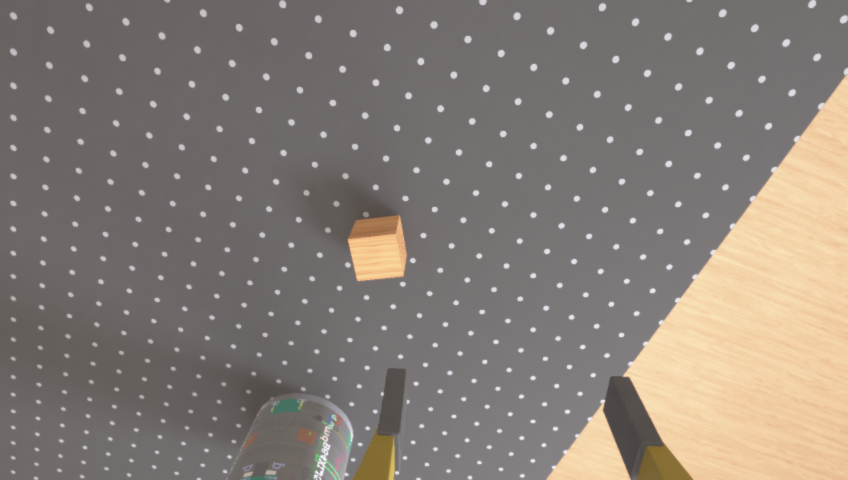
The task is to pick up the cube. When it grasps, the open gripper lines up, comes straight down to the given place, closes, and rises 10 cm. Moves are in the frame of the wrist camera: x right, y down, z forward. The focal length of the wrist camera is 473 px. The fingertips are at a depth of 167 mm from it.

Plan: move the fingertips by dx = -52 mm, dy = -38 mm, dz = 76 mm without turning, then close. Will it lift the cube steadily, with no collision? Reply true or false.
true

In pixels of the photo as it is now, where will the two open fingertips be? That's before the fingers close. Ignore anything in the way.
(312, 267) and (447, 271)

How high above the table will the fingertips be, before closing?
19 mm

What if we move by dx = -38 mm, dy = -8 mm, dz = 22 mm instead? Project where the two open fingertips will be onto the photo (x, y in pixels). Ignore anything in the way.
(313, 348) and (488, 354)

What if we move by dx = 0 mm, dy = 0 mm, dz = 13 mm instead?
(408, 375) and (592, 382)

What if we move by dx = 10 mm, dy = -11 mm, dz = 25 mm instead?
(432, 341) and (606, 346)

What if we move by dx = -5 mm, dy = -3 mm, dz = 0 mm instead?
(393, 378) and (592, 385)

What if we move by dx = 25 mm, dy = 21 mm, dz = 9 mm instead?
(474, 435) and (664, 442)

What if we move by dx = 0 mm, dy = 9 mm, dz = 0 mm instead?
(406, 410) and (605, 418)

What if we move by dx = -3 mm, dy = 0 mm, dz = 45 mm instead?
(404, 355) and (560, 360)

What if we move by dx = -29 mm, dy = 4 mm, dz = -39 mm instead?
(294, 444) and (553, 454)
